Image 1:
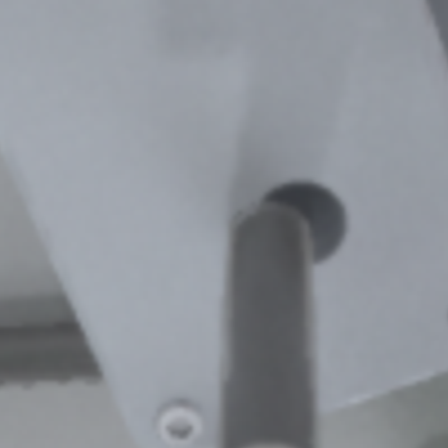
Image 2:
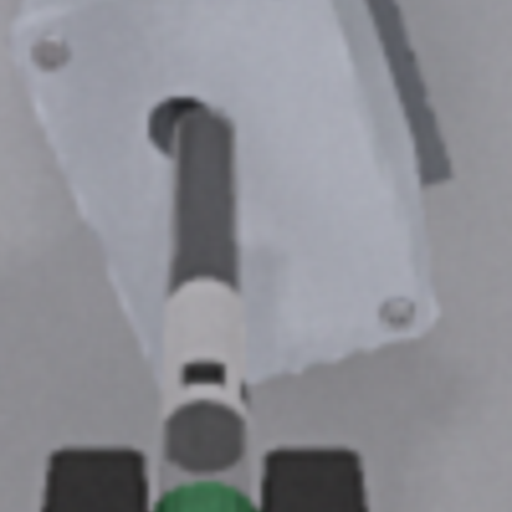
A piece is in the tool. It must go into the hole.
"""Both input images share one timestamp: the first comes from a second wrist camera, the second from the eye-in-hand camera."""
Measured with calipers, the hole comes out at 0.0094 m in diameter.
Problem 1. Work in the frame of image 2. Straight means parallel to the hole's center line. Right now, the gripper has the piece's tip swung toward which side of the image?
Left

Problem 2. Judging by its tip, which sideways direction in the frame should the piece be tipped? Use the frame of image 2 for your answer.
Right

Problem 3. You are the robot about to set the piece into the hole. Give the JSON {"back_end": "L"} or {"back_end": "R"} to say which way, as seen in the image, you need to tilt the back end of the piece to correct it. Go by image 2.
{"back_end": "L"}

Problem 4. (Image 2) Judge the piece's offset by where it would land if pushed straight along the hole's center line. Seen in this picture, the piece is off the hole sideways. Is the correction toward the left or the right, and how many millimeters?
Toward the left, 3.1 mm

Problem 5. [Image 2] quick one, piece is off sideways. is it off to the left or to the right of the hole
to the right

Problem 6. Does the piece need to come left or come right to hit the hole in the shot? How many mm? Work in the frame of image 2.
Left, 3.1 mm
